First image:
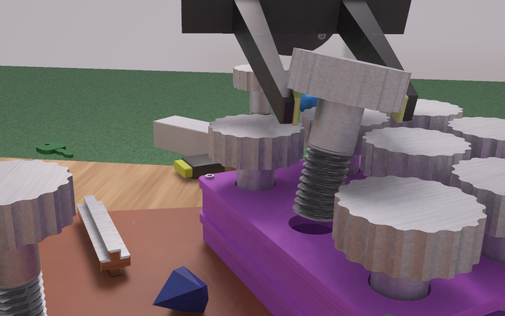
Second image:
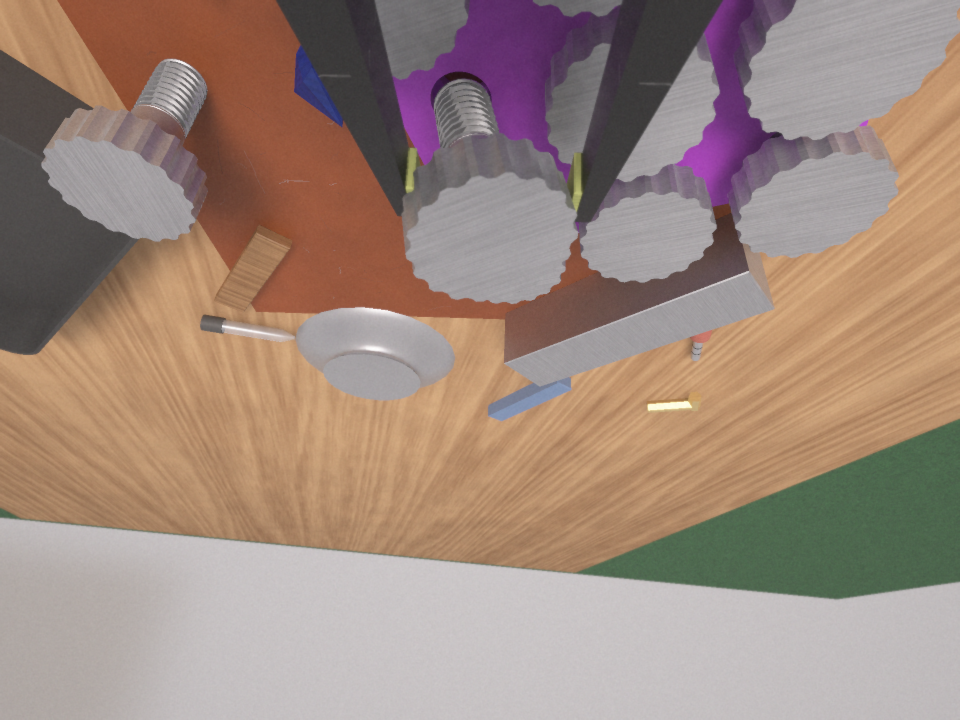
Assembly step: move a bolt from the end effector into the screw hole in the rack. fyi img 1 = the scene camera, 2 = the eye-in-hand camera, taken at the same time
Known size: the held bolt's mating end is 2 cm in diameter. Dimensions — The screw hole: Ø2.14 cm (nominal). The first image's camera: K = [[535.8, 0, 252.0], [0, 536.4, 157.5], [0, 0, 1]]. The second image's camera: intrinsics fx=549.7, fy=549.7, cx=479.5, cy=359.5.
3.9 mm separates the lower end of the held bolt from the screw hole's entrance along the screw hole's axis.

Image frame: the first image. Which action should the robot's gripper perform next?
Swing the bolt's tail end 10 degrees left and 6 degrees towards the camera, pivoting on its tip. Move the bolt 1.2 mm towards the camera. Then slide it straight in.
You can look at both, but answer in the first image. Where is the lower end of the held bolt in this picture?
(314, 214)
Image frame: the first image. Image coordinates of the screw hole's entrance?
(313, 223)
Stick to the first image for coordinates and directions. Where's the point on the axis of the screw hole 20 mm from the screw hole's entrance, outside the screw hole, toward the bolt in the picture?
(315, 180)
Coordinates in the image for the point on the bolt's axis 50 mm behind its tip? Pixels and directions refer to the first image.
(341, 101)
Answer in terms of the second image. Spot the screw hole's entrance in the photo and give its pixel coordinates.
(461, 100)
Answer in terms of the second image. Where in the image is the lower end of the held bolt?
(462, 105)
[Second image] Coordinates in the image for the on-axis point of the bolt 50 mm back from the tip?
(483, 204)
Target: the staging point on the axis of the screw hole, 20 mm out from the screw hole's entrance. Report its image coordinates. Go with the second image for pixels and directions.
(457, 139)
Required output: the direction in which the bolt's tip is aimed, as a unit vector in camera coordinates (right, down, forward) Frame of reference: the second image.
[-0.14, -0.83, 0.54]
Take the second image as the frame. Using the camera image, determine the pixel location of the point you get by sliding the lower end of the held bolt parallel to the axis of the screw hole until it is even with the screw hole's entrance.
(462, 98)
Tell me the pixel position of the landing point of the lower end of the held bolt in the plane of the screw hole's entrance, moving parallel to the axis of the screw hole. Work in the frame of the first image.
(313, 222)
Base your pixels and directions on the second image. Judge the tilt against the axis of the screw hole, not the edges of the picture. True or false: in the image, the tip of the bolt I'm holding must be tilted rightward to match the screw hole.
True
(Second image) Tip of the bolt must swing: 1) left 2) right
2
